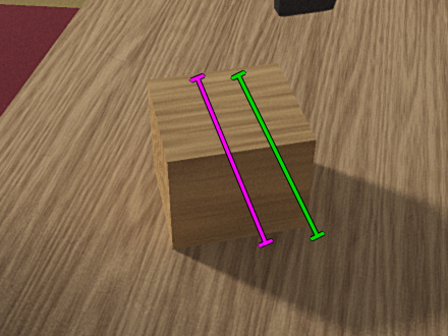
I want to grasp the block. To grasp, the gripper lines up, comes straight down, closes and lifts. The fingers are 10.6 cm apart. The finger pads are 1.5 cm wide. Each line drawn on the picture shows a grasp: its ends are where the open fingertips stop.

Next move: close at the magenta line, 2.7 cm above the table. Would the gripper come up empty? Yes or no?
No
